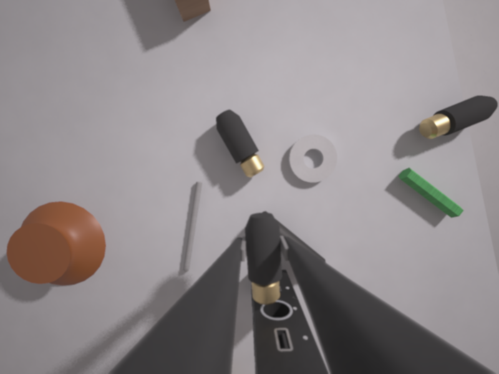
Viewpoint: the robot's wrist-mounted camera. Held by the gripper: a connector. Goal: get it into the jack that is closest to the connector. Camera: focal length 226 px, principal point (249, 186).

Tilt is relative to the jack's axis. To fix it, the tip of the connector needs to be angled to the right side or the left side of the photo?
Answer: It needs to be angled to the left side.
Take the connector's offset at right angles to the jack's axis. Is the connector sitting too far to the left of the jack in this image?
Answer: Yes
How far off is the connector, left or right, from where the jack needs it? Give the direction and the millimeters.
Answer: 6 mm left
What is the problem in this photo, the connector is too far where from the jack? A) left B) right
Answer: A
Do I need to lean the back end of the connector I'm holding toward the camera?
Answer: No.
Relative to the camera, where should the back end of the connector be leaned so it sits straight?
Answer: Away from the camera
